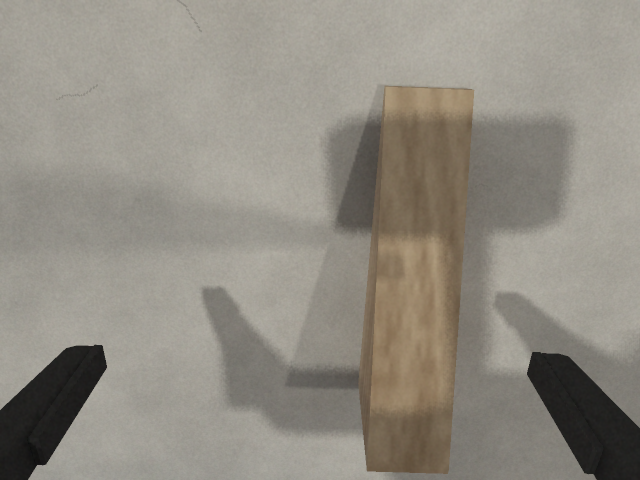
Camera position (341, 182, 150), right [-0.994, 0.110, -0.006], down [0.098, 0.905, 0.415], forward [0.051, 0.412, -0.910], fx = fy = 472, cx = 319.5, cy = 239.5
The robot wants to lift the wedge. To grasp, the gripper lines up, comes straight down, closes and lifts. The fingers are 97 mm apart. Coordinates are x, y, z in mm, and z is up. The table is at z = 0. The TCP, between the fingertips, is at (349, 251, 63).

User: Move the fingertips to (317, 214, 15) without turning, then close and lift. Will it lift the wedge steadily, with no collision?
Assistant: No
